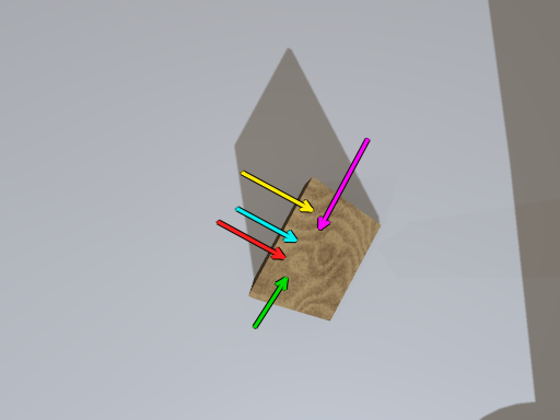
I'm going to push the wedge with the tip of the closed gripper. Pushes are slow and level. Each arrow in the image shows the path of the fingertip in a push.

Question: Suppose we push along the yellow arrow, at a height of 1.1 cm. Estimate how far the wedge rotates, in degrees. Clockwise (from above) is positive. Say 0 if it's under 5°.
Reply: 30
